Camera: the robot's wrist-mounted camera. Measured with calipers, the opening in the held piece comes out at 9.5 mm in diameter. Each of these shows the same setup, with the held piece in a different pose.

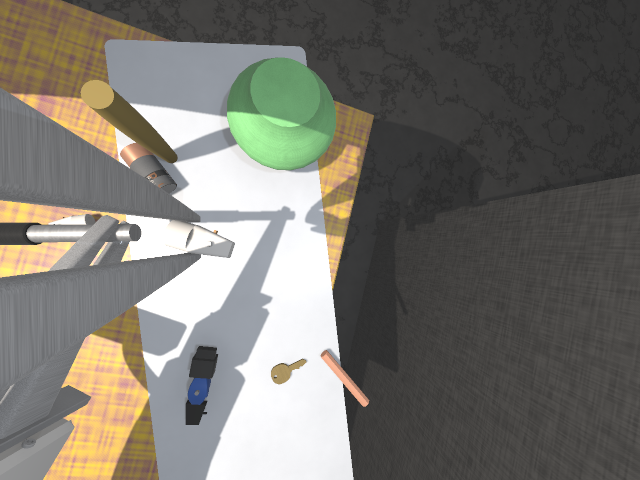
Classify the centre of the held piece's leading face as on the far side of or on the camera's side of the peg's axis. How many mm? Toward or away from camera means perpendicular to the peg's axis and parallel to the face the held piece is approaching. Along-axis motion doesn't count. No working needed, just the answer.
Far side, 4 mm
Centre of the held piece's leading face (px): [172, 232]

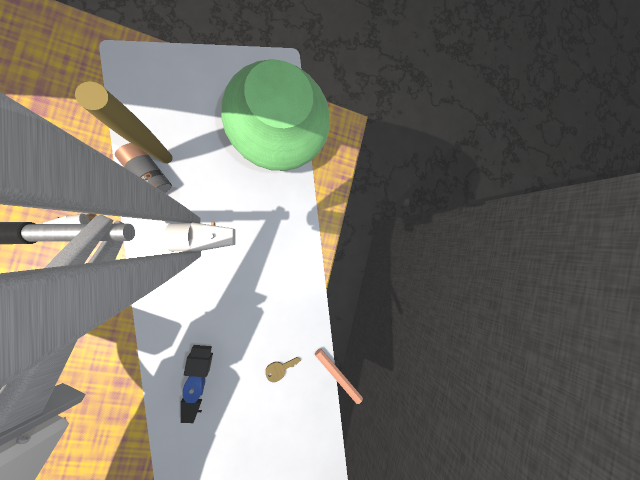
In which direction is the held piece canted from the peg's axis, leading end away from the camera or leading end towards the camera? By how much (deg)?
Towards, 0.8 deg
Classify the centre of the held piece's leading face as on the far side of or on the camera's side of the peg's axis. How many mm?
Far side, 1 mm
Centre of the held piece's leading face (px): [171, 237]

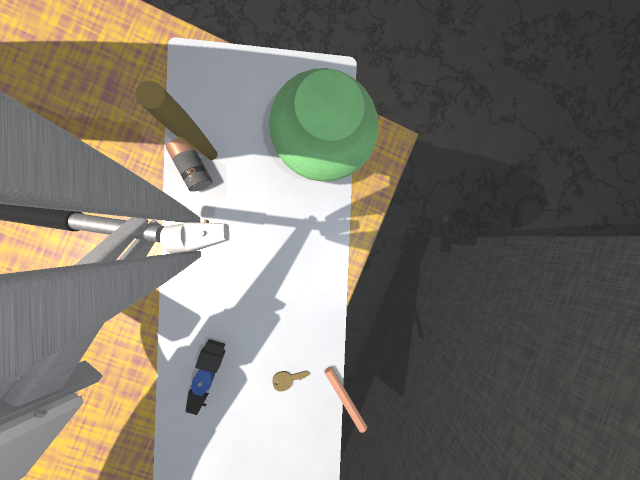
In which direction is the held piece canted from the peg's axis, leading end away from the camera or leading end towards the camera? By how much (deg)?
Away, 6.2 deg
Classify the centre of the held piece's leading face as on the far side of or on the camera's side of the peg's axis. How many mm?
Far side, 3 mm
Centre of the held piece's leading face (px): [170, 239]

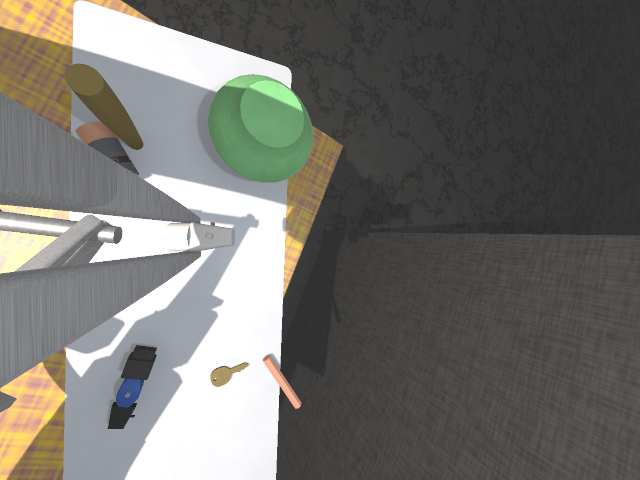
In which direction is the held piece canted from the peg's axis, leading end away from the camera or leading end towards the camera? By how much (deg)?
Away, 13.7 deg
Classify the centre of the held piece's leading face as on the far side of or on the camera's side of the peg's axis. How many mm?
Camera's side, 3 mm
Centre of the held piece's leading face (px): [171, 237]

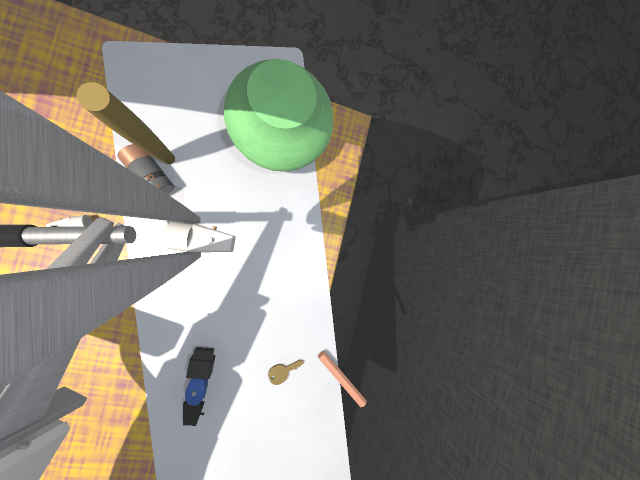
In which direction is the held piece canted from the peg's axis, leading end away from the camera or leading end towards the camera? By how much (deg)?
Towards, 0.1 deg
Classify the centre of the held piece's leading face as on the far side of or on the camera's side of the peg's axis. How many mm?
Far side, 4 mm
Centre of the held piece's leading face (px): [171, 234]

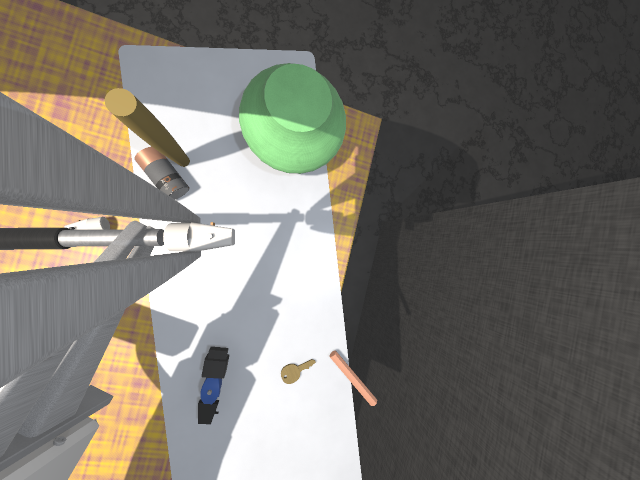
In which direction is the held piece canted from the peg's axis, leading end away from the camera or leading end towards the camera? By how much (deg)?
0.0 deg
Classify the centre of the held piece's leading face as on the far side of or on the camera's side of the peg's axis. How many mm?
0 mm
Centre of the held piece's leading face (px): [171, 237]

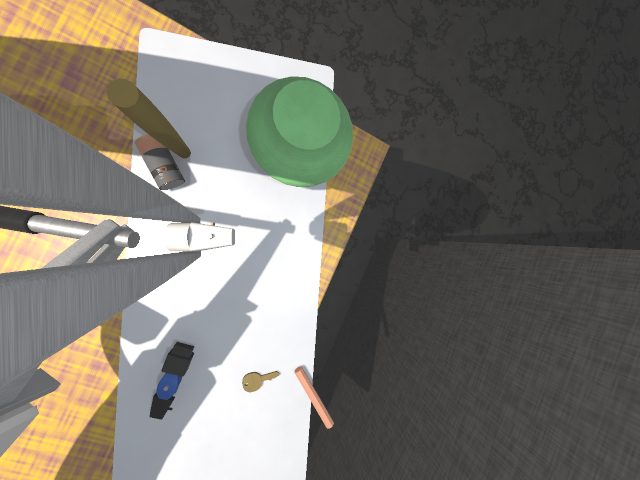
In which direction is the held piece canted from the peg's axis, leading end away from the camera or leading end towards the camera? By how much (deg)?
Away, 1.5 deg
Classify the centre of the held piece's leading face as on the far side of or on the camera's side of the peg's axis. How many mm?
Far side, 1 mm
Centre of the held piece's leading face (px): [171, 237]

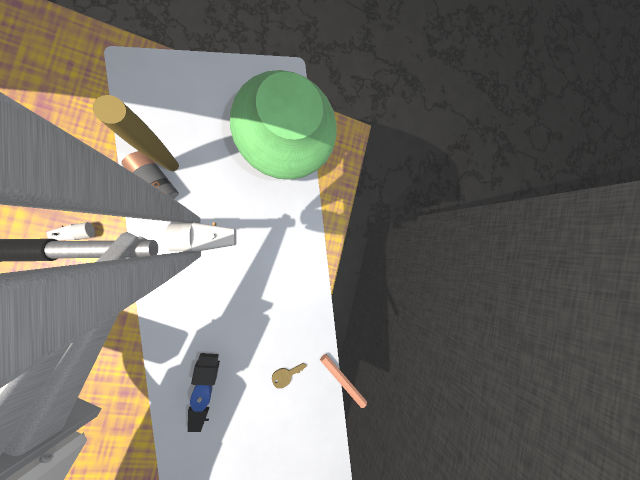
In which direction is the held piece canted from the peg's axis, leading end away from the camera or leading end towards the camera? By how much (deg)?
Towards, 0.9 deg
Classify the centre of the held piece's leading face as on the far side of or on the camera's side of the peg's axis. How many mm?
0 mm
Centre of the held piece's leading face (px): [171, 237]
